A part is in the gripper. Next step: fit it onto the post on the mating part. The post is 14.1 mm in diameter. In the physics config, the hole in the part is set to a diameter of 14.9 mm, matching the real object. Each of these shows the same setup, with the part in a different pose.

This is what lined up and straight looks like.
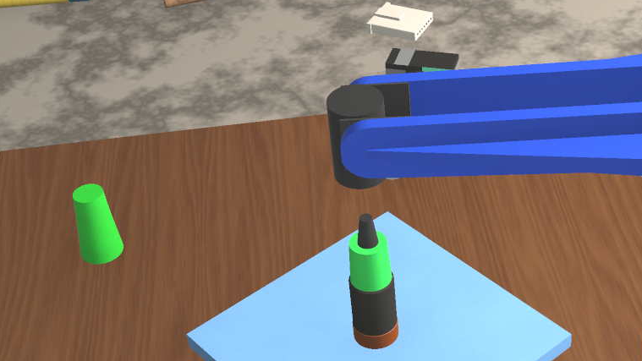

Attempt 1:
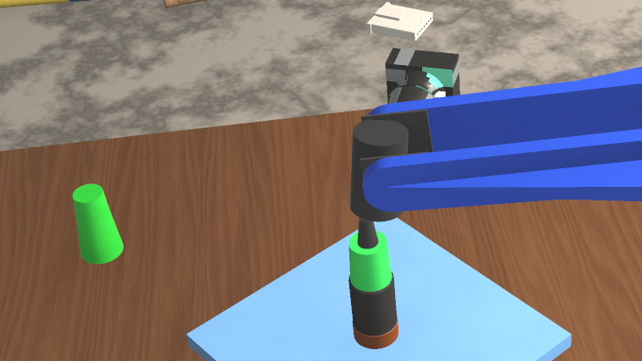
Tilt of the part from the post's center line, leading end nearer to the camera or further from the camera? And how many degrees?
Nearer, 6°
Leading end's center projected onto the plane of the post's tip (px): (377,216)

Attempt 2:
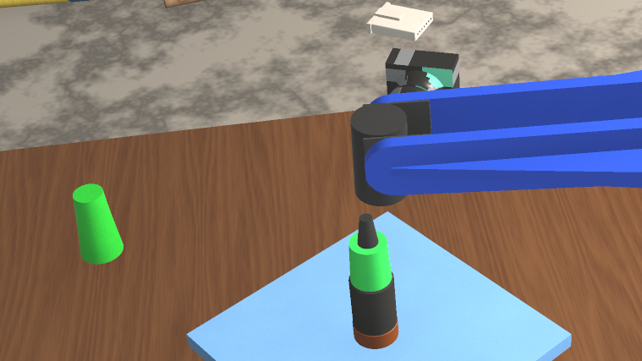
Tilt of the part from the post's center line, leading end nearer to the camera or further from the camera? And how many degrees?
0°
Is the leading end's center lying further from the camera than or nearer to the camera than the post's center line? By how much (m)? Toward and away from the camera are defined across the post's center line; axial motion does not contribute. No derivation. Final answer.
Further, 0.002 m
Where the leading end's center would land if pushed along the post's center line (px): (383,212)

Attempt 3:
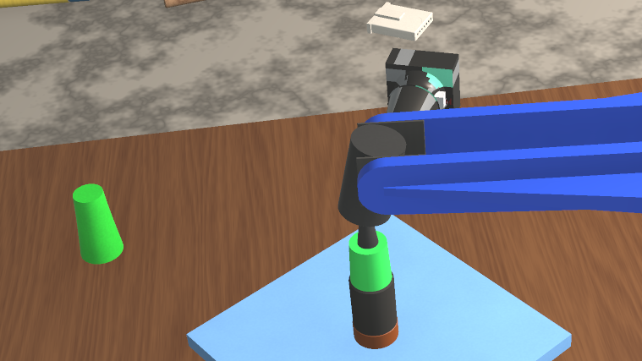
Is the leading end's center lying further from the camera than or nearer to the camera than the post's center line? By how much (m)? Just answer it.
0.000 m
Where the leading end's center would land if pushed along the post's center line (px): (365,217)

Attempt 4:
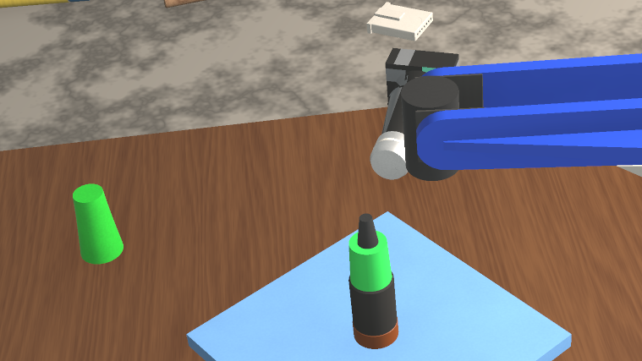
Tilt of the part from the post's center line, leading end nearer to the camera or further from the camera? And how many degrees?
0°
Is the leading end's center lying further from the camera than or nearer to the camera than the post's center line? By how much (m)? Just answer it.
0.000 m
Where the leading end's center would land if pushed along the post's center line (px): (435,212)

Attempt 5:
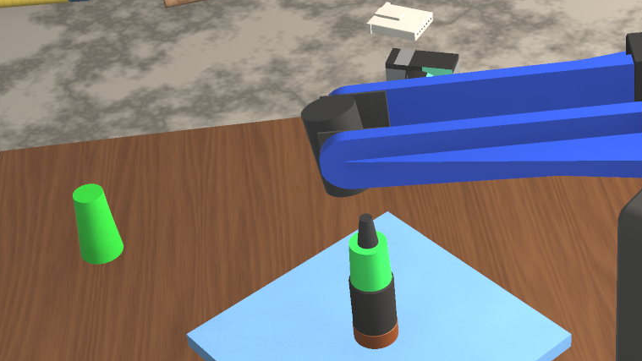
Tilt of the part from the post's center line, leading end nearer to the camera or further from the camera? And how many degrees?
Nearer, 10°
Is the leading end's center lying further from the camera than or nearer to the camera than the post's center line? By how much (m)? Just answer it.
Further, 0.004 m
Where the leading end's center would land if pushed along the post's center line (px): (354,210)
